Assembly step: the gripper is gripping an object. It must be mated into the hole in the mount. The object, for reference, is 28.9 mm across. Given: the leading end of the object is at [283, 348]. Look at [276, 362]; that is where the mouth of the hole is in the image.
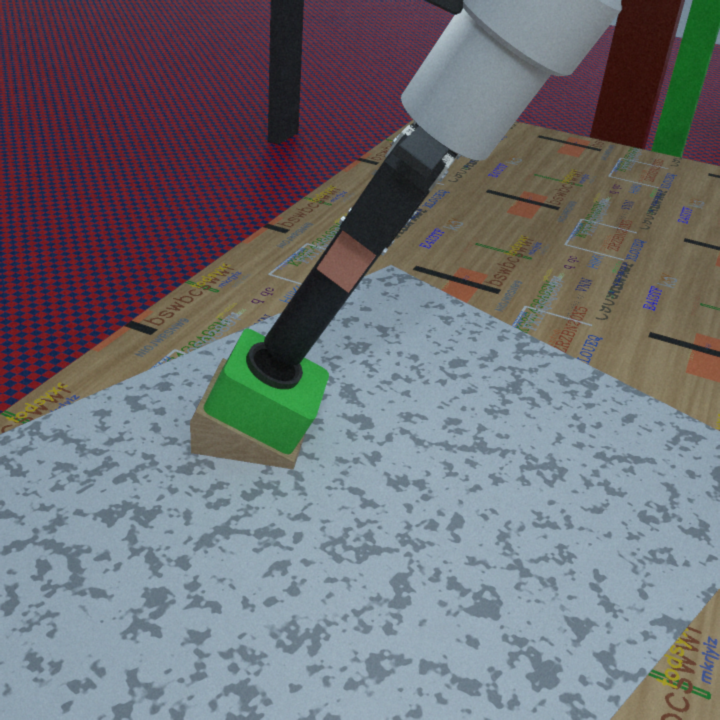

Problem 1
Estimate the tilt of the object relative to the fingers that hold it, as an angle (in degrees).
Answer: 0°
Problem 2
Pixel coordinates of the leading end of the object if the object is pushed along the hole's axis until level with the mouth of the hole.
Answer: [282, 350]
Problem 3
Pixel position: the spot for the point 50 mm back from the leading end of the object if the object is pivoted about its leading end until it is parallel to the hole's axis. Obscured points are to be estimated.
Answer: [317, 292]
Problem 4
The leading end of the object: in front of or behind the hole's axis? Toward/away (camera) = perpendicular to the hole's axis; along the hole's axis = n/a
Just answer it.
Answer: behind
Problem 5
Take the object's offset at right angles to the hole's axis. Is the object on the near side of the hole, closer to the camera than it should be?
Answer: No
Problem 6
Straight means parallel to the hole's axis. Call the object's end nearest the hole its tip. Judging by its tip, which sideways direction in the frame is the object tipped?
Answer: Left
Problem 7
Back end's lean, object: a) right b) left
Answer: a
